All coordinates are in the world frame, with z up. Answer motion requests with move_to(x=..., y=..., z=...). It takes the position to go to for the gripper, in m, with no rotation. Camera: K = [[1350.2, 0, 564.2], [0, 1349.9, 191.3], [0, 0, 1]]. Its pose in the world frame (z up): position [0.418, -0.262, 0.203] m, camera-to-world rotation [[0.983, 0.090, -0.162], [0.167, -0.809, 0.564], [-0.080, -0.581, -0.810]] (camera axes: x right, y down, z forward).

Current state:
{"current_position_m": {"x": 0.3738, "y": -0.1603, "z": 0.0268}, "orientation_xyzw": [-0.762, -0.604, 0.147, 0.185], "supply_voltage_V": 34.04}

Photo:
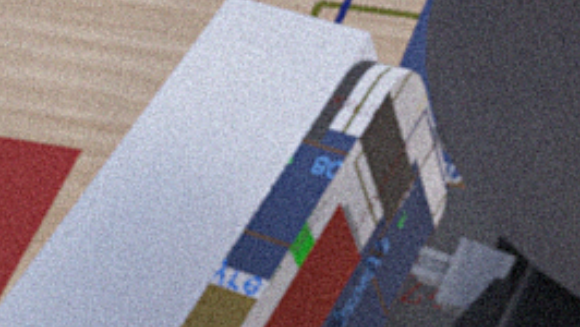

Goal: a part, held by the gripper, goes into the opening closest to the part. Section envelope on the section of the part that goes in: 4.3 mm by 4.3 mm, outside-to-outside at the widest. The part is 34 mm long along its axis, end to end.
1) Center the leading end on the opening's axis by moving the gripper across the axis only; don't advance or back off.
move_to(x=0.3738, y=-0.1603, z=0.0246)
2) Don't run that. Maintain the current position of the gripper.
move_to(x=0.3738, y=-0.1603, z=0.0268)
